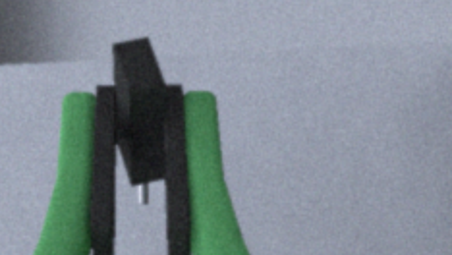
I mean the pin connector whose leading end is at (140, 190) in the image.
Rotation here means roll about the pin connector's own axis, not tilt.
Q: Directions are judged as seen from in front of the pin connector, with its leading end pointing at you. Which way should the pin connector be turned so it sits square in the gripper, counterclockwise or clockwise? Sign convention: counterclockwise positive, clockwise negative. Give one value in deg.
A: 14

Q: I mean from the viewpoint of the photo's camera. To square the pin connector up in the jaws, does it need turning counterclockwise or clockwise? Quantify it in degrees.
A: clockwise, 14°

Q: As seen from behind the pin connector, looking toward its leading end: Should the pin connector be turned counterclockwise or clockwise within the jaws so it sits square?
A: clockwise
